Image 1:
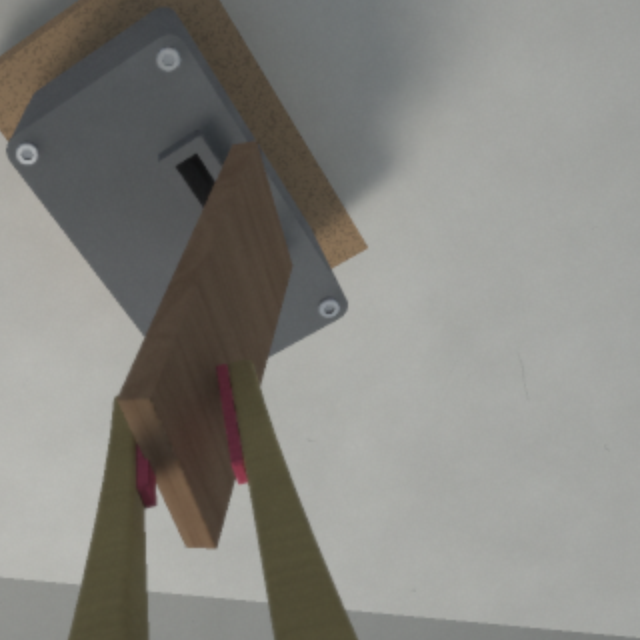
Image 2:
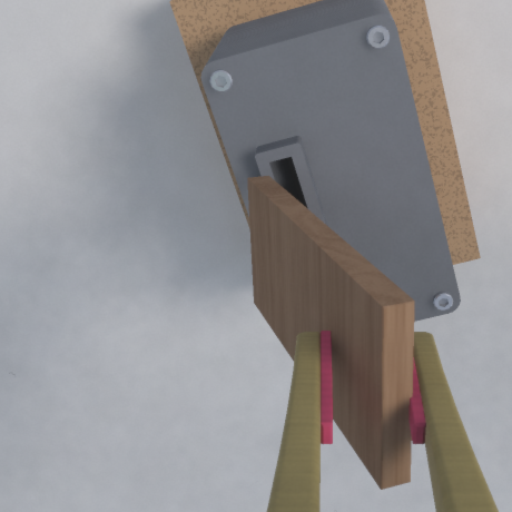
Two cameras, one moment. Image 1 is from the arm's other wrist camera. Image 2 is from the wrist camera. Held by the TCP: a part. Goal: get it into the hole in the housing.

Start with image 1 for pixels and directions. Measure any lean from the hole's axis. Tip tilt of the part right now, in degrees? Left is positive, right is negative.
-20°
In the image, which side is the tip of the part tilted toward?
Right
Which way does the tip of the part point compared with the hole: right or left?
Right
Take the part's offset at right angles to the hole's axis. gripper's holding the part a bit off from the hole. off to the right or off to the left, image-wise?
to the right
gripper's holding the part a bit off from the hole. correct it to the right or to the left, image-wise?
to the left
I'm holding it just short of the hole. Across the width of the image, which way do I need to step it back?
To the left.
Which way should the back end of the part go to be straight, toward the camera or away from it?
Toward the camera, by 6°.
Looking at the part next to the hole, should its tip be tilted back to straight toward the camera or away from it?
Its tip should be tilted back away from the camera.
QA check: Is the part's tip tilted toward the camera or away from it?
The tip is tilted 6° toward the camera.
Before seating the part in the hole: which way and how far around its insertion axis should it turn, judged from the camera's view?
counterclockwise 16°
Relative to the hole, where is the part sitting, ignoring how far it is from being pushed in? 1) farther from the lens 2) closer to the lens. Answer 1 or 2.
2
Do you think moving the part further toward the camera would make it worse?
Yes
